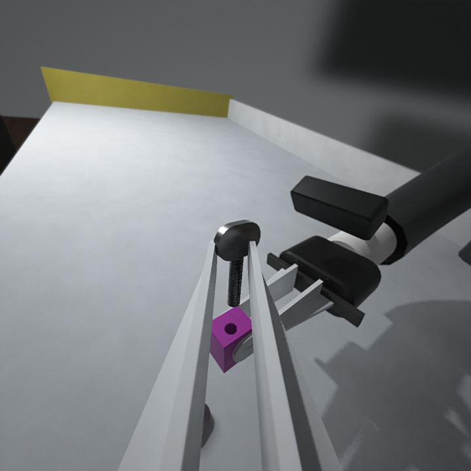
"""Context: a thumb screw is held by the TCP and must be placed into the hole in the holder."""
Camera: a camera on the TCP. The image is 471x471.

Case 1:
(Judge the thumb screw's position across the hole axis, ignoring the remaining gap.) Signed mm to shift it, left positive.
1.2 mm
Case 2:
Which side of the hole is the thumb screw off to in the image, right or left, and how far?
Right, 1.2 mm
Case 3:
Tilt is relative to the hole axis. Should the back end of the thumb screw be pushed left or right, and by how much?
Left, 2°
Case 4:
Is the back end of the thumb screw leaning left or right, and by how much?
Right, 2°
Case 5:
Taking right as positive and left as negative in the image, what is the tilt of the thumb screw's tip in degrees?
-2°
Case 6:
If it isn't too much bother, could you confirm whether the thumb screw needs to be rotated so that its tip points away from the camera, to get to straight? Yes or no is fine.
Yes
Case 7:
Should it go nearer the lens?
No
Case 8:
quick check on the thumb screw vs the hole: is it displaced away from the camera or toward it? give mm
toward the camera, 2.2 mm
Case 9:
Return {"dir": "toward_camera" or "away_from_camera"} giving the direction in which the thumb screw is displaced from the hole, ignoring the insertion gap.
{"dir": "toward_camera"}
